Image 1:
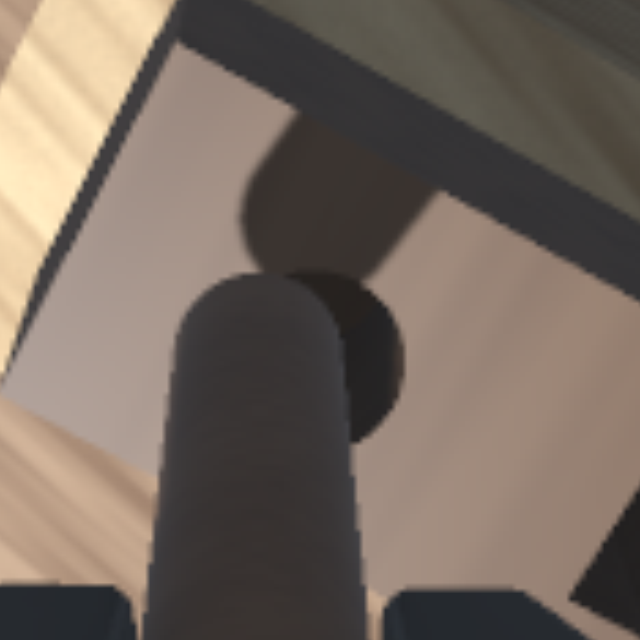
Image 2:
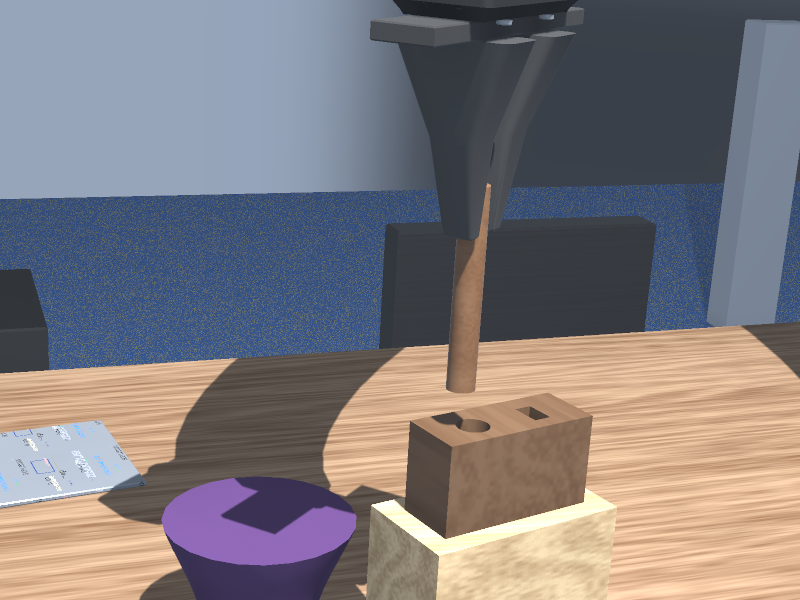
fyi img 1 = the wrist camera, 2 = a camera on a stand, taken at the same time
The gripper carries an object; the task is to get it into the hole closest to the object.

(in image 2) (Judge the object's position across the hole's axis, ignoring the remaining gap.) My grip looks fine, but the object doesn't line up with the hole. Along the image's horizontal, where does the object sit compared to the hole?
To the left of it.
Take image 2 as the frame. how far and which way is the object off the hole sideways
5.4 mm left
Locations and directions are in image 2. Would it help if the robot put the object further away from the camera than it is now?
Yes
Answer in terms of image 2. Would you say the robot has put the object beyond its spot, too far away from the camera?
No
